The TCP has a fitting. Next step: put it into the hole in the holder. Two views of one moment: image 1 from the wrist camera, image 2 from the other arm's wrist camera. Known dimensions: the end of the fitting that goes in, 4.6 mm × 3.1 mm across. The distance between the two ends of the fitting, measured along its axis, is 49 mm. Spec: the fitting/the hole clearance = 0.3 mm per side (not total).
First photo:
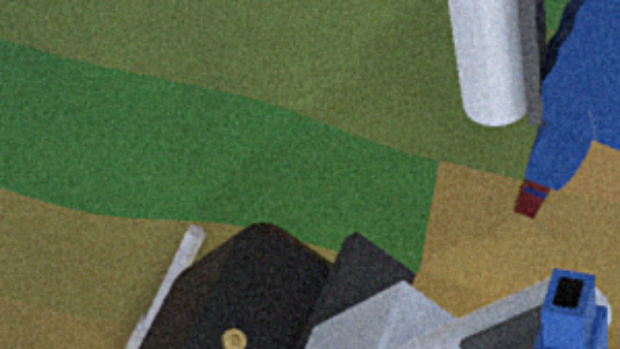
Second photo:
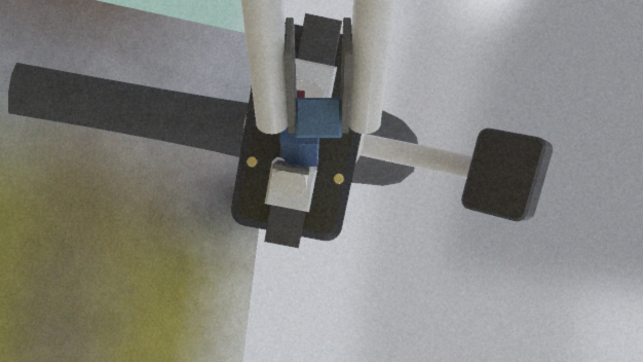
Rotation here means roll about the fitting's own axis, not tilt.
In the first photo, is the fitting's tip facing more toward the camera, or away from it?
away
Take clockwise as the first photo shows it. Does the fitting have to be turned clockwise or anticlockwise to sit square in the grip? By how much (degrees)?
10° anticlockwise
